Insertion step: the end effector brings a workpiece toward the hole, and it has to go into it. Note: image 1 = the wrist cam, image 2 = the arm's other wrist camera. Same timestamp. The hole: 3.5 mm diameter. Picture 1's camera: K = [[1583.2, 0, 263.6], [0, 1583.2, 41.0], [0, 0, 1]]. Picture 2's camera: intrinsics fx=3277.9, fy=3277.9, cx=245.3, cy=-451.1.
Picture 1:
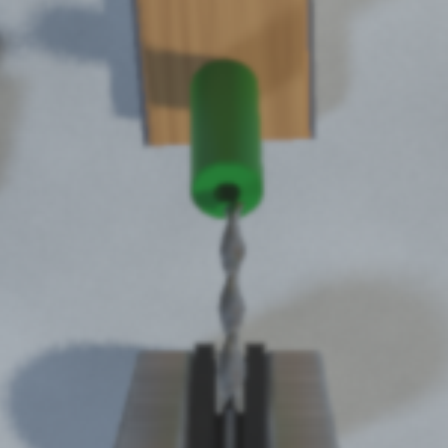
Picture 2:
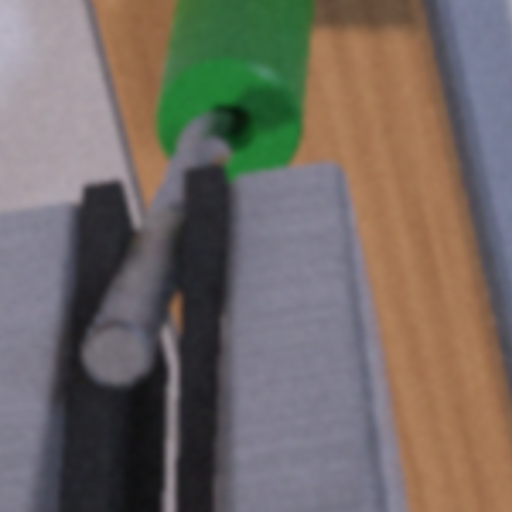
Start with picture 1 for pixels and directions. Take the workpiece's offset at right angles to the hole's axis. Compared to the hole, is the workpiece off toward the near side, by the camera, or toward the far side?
Toward the far side, 0.8 mm.
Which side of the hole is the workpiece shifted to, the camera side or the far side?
The far side, 0.8 mm.
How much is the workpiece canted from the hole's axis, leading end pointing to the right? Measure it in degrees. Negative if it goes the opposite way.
2
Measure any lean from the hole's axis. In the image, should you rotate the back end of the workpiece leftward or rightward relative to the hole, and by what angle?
Rightward, 2°
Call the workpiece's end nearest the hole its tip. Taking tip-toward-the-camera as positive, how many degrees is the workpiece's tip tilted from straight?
17 degrees
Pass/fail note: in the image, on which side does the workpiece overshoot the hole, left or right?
Right
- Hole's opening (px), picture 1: [227, 192]
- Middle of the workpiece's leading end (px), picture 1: [233, 206]
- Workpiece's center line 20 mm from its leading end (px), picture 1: [231, 348]
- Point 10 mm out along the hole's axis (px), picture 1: [228, 244]
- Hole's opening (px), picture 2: [228, 128]
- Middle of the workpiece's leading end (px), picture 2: [212, 131]
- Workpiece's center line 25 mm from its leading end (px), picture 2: [172, 224]
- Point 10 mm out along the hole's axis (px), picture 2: [217, 208]
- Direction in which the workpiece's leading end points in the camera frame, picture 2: [0.08, -0.03, 1.00]
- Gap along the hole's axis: 1.7 mm
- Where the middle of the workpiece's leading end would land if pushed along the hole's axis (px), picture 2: [213, 118]
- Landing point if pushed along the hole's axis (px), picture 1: [233, 198]
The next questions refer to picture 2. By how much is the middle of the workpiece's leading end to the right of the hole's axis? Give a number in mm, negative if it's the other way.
-1.0
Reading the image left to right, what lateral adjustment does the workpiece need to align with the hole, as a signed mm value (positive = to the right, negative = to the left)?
+1.0 mm
